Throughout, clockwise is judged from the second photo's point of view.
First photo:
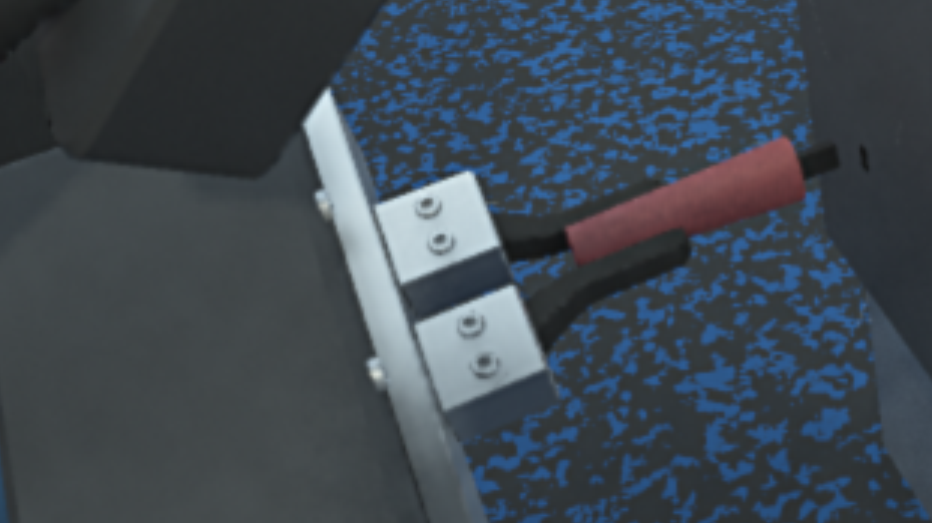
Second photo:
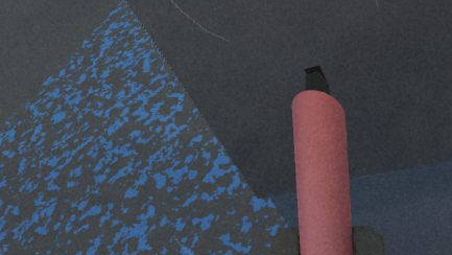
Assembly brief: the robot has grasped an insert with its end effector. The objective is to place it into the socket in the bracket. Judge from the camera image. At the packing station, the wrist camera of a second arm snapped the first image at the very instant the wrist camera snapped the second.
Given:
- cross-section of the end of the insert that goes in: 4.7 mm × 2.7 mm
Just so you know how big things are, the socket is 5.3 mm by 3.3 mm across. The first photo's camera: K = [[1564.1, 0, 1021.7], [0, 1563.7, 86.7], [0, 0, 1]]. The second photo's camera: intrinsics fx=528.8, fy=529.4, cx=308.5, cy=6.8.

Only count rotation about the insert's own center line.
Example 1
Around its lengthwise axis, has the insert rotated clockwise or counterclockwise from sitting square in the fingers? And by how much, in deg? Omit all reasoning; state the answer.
counterclockwise, 27°

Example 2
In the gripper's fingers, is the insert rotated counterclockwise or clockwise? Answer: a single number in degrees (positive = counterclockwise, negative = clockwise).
+27
